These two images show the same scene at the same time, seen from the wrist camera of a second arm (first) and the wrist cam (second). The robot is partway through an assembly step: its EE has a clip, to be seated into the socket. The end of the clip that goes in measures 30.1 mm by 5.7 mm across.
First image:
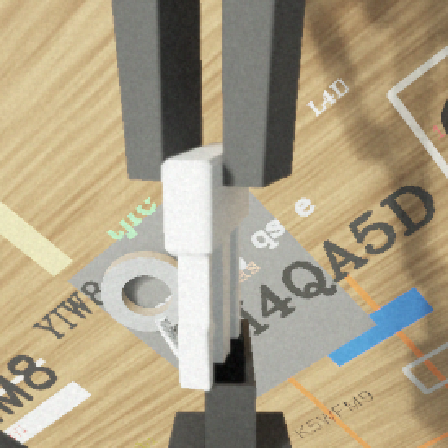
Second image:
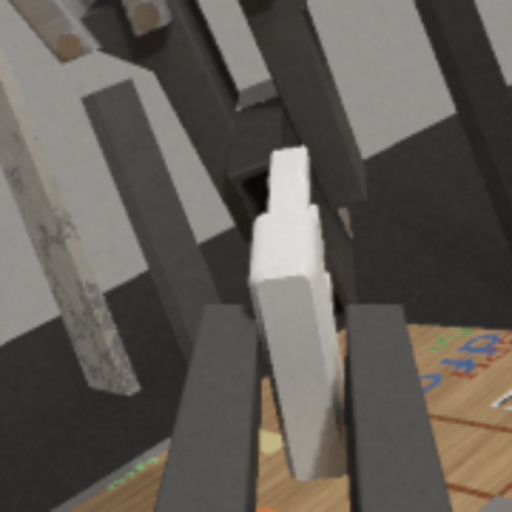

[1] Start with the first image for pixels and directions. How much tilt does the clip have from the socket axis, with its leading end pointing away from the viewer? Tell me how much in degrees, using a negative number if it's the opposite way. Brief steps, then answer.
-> If it were straight, the clip would be seen about 64° from end-on
It's seen about 64° from end-on
Its back end leans 64 - 64 = 0°
=> 0
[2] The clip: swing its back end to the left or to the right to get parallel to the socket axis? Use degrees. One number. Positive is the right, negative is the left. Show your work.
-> Leading end at (213, 357)
30 mm back along its center line: (211, 214)
If it were straight, that would be at (211, 214)
The difference has a component of 0.0 px to the left
At about 5.22 px/mm, that's 0.0 / 5.22 = 0.0 mm
Its back end leans asin(0.0 / 30) = 0° that way
=> 0
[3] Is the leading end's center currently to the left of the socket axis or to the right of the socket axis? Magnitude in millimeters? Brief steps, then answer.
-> Leading end at (213, 357), socket at (229, 348)
Gap along the axis ≈ 0.1 mm
Pushed straight in, it lands at (213, 358)
Its miss has a component of 16.3 px to the left
Scale that way ≈ 4.78 px/mm
Offset = 16.3 / 4.78 = 3.4 mm
=> 3.4 mm left
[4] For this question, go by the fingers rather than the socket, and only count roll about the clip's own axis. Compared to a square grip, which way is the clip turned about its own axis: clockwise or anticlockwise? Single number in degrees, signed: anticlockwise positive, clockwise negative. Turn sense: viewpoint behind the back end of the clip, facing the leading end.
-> 9
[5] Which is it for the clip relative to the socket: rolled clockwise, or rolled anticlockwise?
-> clockwise
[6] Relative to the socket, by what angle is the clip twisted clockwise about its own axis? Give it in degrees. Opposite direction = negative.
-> 14
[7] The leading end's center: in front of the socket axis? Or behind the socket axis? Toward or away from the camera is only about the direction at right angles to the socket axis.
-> in front
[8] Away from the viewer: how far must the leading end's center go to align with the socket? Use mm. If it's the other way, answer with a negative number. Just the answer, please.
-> 4.5
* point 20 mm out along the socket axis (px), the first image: (229, 258)
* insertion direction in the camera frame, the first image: [0.00, 0.96, 0.28]
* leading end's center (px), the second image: (302, 221)
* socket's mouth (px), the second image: (294, 249)
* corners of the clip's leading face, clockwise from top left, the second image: (271, 151), (306, 146), (331, 287), (298, 292)
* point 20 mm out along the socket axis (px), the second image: (293, 318)
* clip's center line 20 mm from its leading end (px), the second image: (302, 287)
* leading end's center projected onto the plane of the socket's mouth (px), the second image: (302, 220)
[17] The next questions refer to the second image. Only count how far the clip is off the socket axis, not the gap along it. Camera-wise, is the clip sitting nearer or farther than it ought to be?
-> nearer
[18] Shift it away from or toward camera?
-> Away
